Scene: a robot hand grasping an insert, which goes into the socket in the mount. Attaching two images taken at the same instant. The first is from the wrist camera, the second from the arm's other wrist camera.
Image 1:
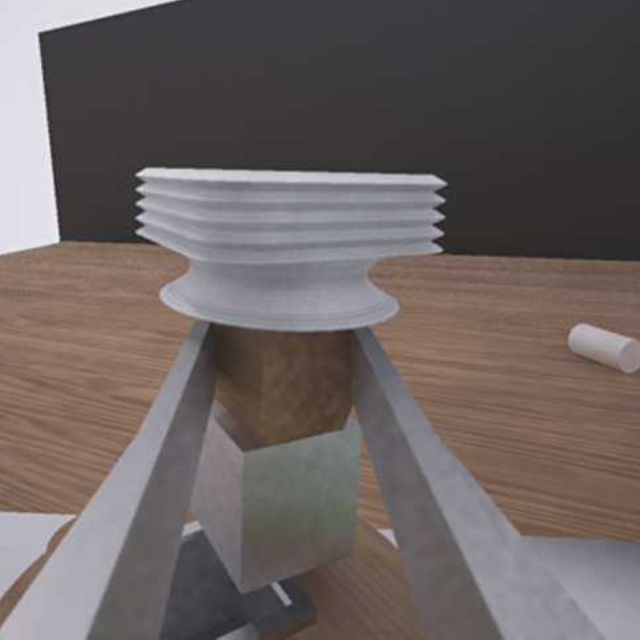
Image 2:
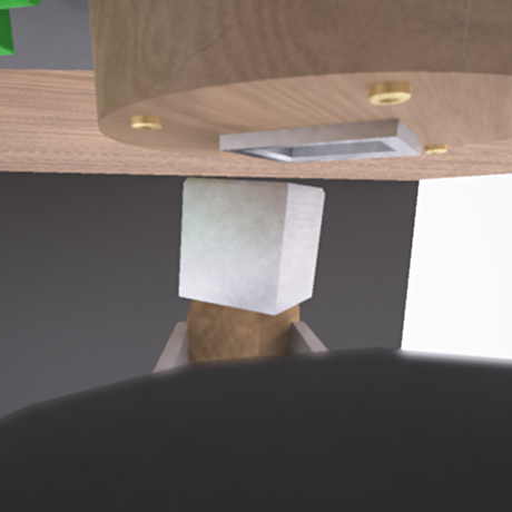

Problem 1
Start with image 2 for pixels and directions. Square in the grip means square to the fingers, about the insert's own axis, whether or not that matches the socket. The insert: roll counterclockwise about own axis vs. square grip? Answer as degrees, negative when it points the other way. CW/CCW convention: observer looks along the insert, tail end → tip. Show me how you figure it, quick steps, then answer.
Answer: Across its tip, its midline runs from [214, 180] to [306, 185]
Square in the fingers, that would run from [207, 179] to [308, 186]
So it's rolled about 29° counterclockwise
So: 29

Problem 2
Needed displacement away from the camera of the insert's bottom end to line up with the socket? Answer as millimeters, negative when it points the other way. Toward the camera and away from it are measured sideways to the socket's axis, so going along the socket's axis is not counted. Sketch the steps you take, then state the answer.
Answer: Image 2: tip at [258, 183], socket at [326, 153]
Image 1: tip at [268, 534], socket at [197, 581]
Let g be the gap along the axis, d the offset away from image 2's camera, and s the offset to the right in image 2
s ≈ -18.3 mm
In image 2 it looks 7.4 mm out along the axis: 0.99 g + 0.1 d + 0.01 s = 7.4
In image 1 it looks 7.5 mm out along the axis: 0.76 g + 0.65 d + 0.03 s = 7.5
Solving: g = 7.3 mm, d = 3.9 mm
So: -3.9

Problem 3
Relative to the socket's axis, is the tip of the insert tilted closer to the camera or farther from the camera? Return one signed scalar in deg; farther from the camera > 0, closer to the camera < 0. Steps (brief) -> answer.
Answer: If it were straight, the insert would be seen about 87° from end-on
It's seen about 88° from end-on
Its tail end leans 88 - 87 = 1° farther from the camera, so its tip points closer to the camera
So: -1
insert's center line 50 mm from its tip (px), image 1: [274, 340]
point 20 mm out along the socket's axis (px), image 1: [191, 505]
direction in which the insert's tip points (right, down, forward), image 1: [-0.02, 0.99, 0.12]
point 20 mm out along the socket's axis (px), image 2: [322, 230]
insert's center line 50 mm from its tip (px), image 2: [243, 349]
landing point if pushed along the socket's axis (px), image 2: [258, 156]
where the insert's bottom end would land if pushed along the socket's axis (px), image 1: [269, 559]

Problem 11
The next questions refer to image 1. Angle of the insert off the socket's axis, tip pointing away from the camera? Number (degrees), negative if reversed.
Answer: -1

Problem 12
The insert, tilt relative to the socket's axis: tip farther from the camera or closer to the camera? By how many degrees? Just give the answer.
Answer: closer, 1°

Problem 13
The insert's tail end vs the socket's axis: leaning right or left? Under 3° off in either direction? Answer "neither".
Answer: right

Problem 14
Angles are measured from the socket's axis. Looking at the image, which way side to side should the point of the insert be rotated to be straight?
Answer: Right
